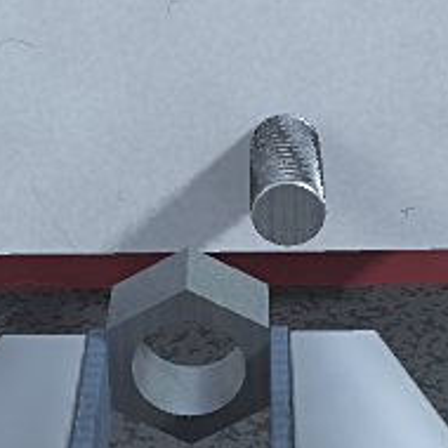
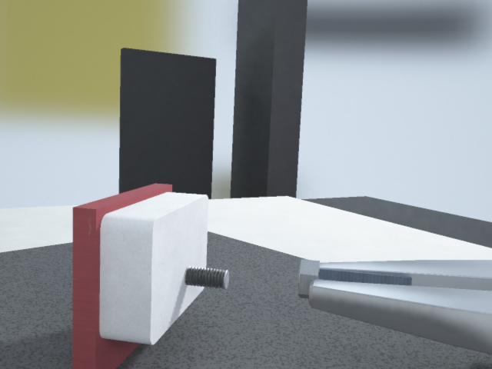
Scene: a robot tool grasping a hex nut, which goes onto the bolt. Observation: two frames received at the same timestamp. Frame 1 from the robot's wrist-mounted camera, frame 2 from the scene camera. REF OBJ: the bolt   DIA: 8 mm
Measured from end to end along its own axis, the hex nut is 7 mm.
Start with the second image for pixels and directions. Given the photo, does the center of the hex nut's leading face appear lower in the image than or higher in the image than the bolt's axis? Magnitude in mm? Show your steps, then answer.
Leading end at (299, 278), bolt at (227, 279)
Gap along the axis ≈ 29.6 mm
Pushed straight on, it lands at (222, 270)
Its miss has a component of 8.7 px up in the image
Scale that way ≈ 2.61 px/mm
Offset = 8.7 / 2.61 = 3.3 mm
Answer: Higher, 3.3 mm
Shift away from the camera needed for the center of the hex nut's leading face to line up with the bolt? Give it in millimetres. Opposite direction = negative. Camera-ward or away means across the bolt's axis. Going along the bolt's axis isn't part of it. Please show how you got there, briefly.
The second image: leading end at (299, 278), bolt at (227, 279)
The first image: leading end at (191, 321), bolt at (288, 214)
Let g be the gap along the axis, d the offset away from the second image's camera, and s the offset downward in the second image
s ≈ -3.3 mm
In the second image it looks 26.7 mm out along the axis: 0.98 g + 0.21 d = 26.7
In the first image it looks -8.5 mm across the axis (right is positive): 0.94 d - 0.35 s = -8.5
Solving: g = 29.4 mm, d = -10.3 mm
Answer: +10.3
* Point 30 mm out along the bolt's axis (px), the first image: (297, 386)
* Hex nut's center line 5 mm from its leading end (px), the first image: (189, 355)
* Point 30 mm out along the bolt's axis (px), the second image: (302, 287)
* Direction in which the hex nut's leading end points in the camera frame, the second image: [-0.98, -0.07, 0.19]
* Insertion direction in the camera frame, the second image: [-0.98, -0.07, 0.19]
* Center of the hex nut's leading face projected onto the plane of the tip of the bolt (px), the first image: (201, 161)
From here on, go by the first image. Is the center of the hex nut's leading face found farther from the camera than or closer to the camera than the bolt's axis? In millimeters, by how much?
Closer, 6.2 mm
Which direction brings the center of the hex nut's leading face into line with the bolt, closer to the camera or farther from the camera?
Farther
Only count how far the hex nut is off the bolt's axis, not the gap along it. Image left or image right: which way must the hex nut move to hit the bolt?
Image right
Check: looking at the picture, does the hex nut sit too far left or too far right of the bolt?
Too far left
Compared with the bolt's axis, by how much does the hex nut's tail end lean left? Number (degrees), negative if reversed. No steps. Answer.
0
